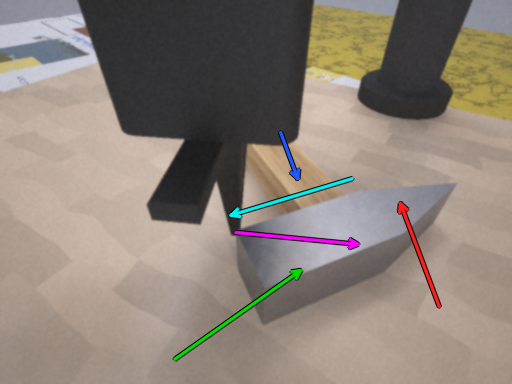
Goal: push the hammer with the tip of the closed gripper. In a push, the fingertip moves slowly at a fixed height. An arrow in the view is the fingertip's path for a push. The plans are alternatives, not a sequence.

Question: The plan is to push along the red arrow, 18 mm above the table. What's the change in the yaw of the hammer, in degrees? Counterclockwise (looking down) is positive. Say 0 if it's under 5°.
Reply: 17

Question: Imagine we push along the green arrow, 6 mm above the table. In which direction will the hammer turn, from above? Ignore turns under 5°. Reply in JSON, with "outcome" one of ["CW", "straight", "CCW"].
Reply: {"outcome": "straight"}

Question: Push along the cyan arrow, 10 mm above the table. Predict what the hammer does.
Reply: It slides, and turns counterclockwise by about 55° (seen from above).

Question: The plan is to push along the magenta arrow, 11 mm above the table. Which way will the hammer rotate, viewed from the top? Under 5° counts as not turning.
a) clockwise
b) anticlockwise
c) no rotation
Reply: c
